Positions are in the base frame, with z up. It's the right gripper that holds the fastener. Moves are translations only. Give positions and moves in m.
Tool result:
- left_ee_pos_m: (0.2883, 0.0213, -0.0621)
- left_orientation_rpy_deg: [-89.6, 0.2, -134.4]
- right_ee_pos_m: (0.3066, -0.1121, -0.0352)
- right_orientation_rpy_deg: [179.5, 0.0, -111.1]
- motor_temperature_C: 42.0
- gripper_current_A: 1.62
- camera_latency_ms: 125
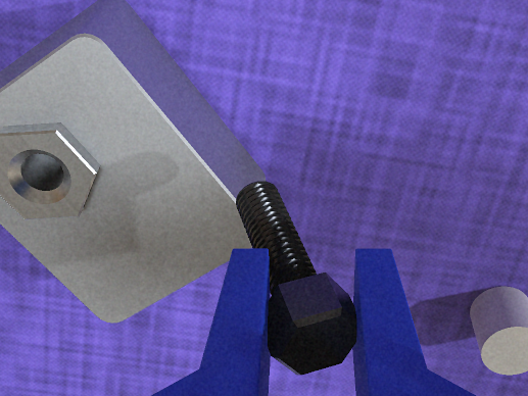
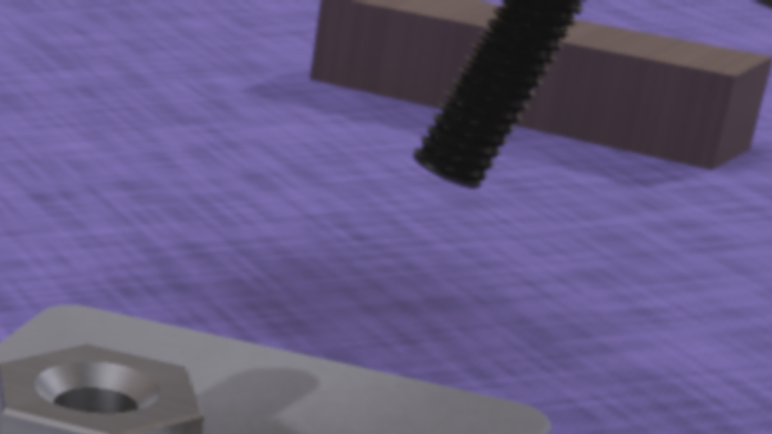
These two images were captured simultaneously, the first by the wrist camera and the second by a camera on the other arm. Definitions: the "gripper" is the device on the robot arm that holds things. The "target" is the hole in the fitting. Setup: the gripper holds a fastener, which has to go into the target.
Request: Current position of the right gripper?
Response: (0.3066, -0.1121, -0.0352)
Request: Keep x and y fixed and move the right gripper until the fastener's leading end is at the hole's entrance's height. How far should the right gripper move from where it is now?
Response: (0.0000, 0.0000, -0.0145)
